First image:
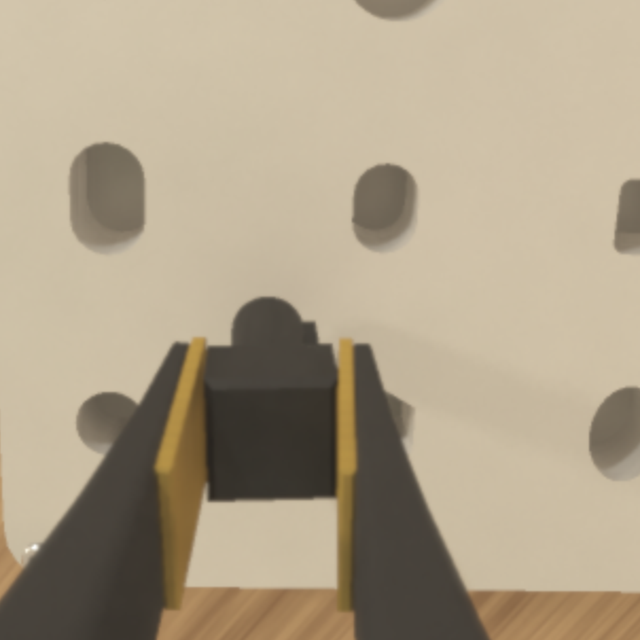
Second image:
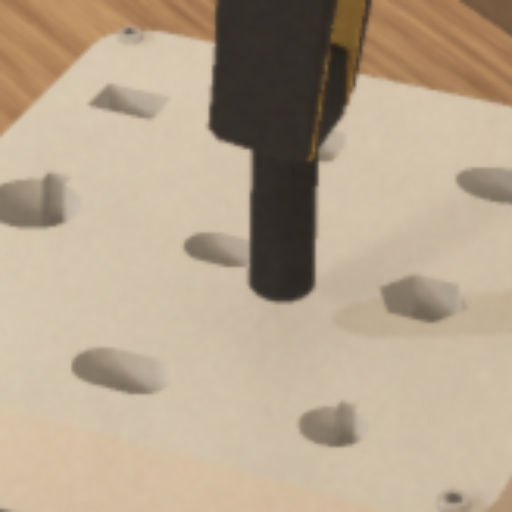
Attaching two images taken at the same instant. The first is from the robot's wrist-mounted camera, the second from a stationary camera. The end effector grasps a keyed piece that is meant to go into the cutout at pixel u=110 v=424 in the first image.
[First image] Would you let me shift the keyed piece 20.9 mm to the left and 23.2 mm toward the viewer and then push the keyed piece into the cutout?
Not yet. That move goes the wrong way. Twist the keyed piece 2° clockwise, as seen from its tail end. Shift the keyed piece 20.9 mm to the left and 23.2 mm away from the viewer. Then slide it straight in.
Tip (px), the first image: [267, 329]
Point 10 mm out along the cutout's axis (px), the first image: [101, 449]
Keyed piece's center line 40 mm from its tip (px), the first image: [271, 430]
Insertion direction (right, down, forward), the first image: [-0.05, -0.29, 0.95]
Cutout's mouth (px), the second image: [333, 426]
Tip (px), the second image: [281, 288]
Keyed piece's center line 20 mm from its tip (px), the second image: [284, 183]
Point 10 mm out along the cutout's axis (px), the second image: [335, 373]
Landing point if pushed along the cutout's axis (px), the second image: [280, 322]
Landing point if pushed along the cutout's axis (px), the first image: [267, 316]
